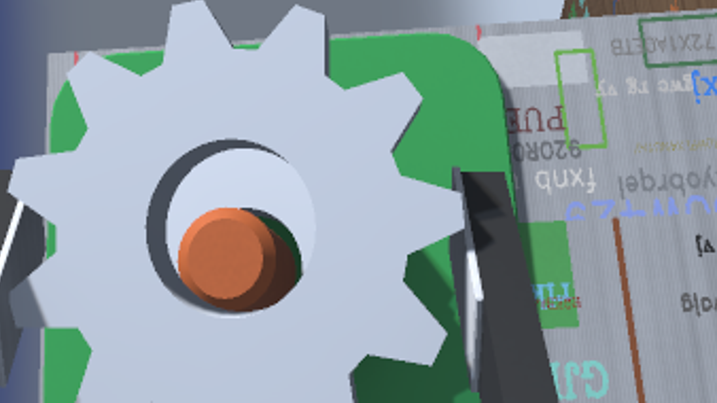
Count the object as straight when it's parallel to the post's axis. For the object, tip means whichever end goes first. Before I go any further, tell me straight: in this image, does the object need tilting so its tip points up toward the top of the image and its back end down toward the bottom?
No
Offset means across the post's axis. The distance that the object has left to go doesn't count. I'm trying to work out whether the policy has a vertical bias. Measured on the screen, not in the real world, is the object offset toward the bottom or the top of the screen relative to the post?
Top
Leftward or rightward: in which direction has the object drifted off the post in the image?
Rightward
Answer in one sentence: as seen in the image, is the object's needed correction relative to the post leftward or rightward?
Its needed correction is leftward.
